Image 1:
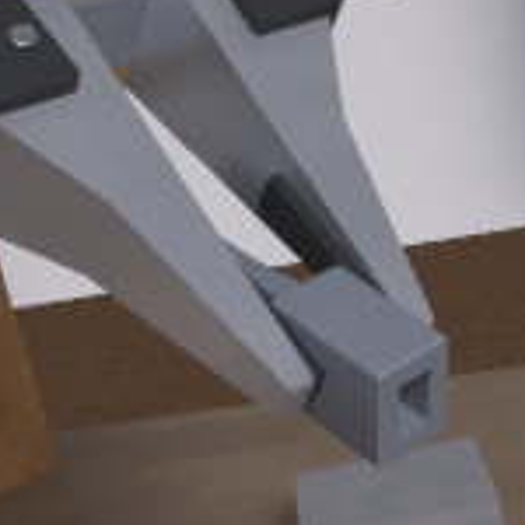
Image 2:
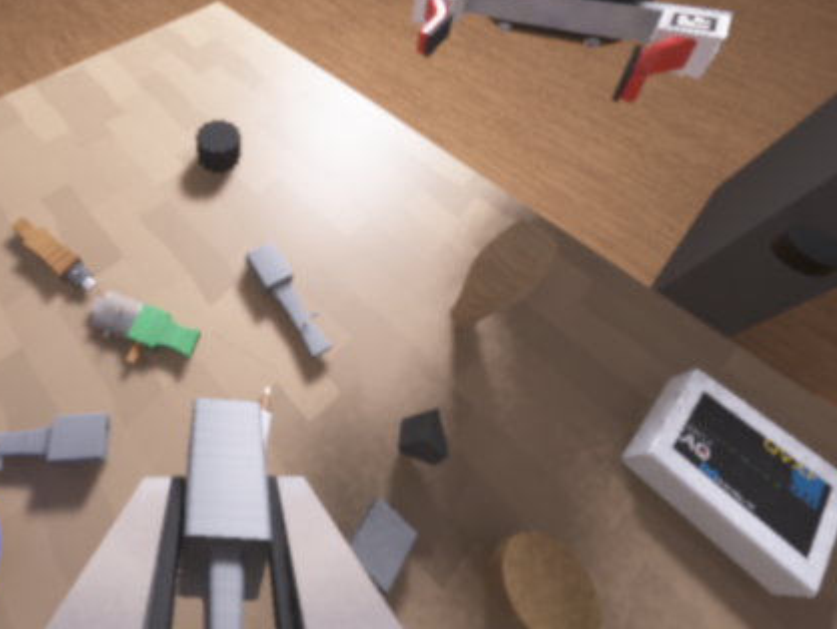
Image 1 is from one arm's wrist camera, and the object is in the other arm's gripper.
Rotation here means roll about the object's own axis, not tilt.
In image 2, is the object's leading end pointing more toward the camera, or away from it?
away
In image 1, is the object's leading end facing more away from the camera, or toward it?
toward
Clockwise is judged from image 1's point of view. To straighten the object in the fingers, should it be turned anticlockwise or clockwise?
clockwise
